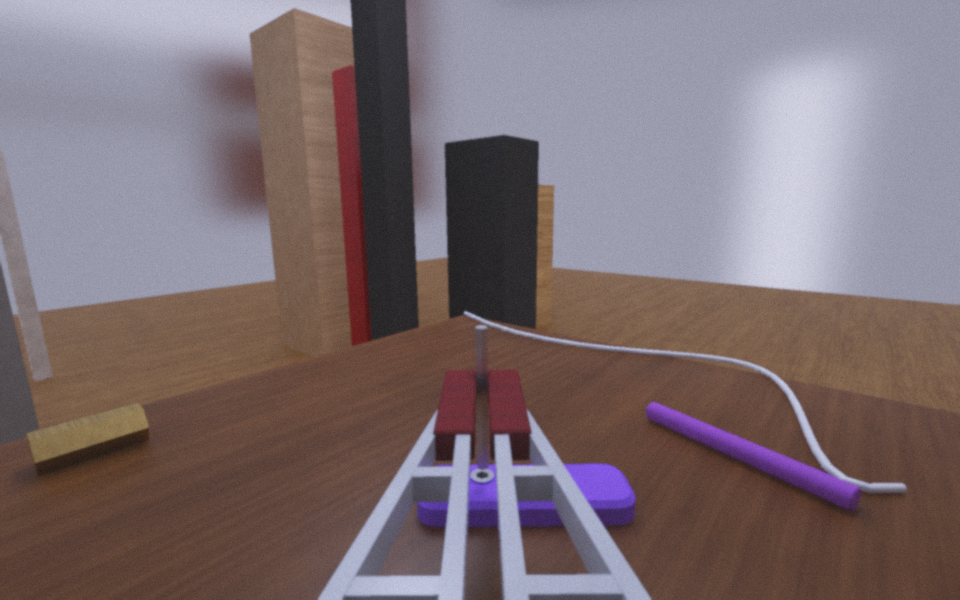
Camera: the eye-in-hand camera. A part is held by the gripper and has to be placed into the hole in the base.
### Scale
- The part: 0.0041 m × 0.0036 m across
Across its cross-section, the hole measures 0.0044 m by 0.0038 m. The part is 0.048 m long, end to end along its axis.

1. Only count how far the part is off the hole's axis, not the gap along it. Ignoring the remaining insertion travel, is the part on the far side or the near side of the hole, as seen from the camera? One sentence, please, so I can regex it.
It is on the near side.

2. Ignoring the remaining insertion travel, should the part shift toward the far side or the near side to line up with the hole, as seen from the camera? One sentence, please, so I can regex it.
It should shift toward the far side.
